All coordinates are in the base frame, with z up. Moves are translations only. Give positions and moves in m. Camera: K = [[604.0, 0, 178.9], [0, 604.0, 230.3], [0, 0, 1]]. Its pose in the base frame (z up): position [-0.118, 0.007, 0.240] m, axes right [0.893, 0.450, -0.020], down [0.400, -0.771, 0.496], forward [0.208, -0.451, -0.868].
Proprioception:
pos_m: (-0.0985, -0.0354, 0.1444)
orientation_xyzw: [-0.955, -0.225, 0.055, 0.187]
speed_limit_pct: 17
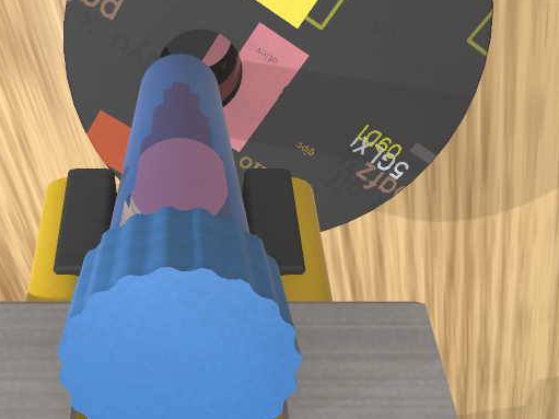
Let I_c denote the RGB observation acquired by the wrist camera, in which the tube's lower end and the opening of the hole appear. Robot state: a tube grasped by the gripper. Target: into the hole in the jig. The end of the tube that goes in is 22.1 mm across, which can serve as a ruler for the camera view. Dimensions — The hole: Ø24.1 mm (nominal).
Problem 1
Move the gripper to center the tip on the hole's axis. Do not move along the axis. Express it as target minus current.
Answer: (0.0028, 0.0069, 0.0000)

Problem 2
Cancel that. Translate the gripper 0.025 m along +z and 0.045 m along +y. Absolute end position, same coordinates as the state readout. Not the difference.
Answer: (-0.0985, 0.0096, 0.1694)
